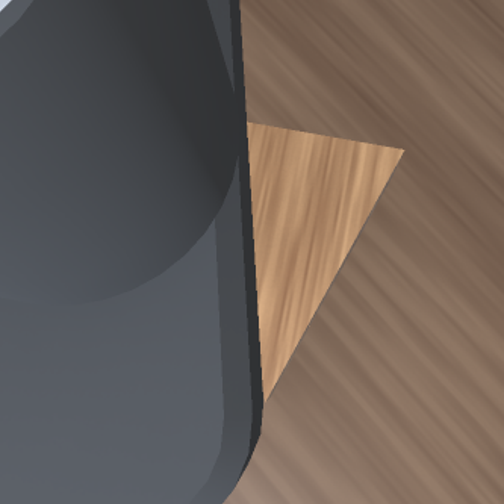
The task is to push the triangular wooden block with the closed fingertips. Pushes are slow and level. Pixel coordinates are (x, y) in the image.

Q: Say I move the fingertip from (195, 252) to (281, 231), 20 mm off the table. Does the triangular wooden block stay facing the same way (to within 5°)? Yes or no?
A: Yes
